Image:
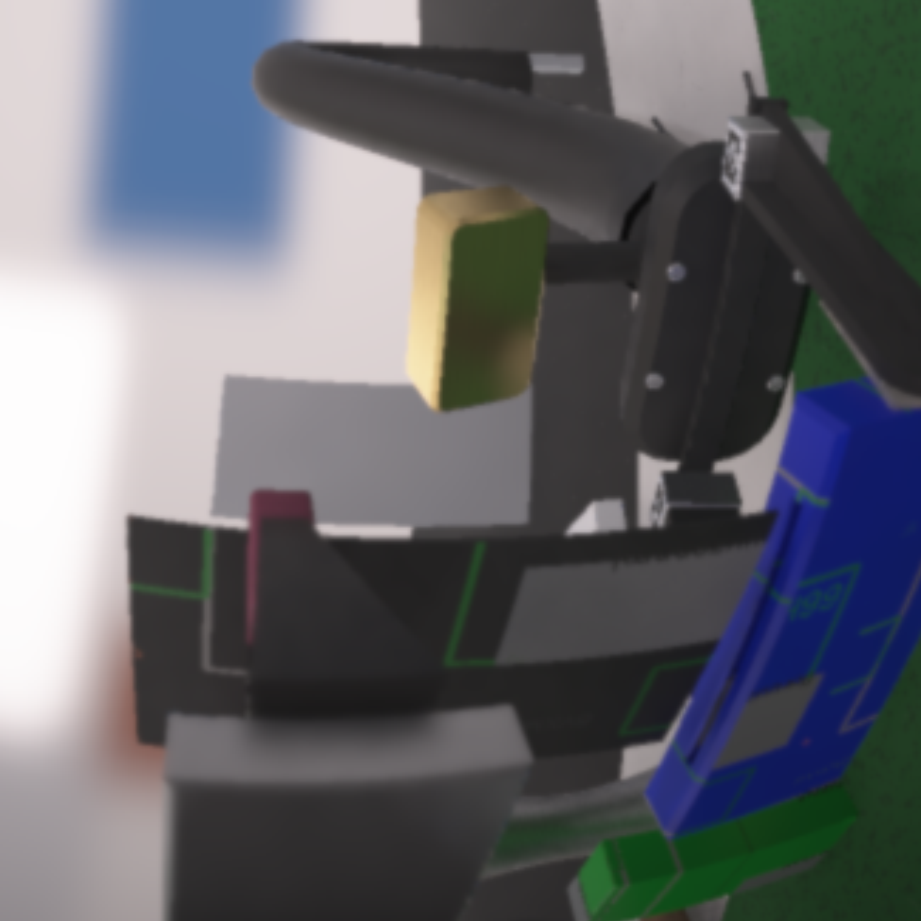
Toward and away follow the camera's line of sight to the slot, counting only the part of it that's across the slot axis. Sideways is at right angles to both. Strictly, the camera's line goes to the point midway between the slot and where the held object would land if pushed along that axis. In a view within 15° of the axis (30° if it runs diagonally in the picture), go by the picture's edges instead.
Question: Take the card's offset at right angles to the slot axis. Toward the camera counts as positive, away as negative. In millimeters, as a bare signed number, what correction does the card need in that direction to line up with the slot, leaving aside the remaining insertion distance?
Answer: 2
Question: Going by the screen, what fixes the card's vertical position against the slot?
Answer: Bring it lower
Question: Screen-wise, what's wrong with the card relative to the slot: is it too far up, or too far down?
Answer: It's too far up on the screen.
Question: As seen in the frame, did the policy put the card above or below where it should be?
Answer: Above
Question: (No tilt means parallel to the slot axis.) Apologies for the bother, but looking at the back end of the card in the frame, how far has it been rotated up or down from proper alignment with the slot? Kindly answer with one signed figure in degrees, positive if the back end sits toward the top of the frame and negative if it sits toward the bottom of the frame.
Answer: +4°
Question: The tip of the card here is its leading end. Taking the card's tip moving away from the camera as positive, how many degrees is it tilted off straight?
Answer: -4°
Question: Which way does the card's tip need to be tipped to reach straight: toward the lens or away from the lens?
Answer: Away from the lens, by 4°.
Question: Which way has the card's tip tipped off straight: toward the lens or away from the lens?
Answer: Toward the lens, by 4°.
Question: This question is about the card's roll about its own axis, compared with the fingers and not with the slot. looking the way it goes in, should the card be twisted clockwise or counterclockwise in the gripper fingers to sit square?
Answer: counterclockwise
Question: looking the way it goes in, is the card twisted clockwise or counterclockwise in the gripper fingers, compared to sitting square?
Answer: clockwise
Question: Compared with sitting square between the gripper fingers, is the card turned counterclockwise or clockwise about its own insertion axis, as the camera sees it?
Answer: Clockwise
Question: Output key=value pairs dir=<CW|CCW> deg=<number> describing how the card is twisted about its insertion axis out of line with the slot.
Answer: dir=CW deg=6
